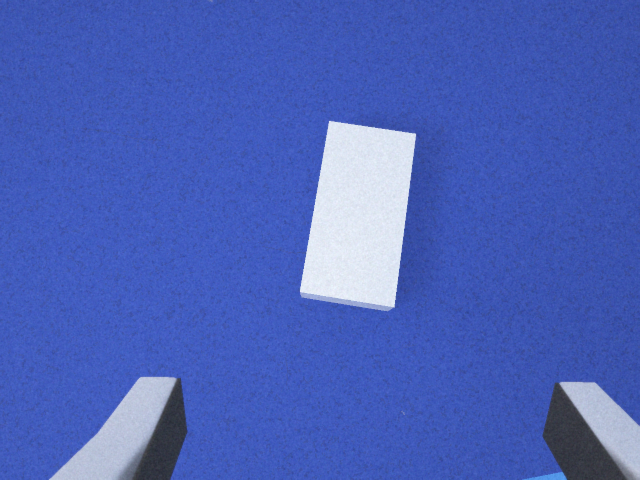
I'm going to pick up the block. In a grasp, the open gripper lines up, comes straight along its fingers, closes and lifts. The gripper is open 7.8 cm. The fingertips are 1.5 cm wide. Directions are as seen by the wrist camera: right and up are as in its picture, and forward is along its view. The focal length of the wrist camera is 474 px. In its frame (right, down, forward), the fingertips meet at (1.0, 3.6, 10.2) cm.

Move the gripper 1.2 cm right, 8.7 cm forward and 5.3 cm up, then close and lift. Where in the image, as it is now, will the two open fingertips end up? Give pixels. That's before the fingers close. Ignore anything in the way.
(277, 196) and (473, 198)

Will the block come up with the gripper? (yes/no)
yes

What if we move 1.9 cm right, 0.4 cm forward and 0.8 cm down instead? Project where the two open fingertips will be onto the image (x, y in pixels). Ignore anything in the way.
(274, 435) and (623, 439)
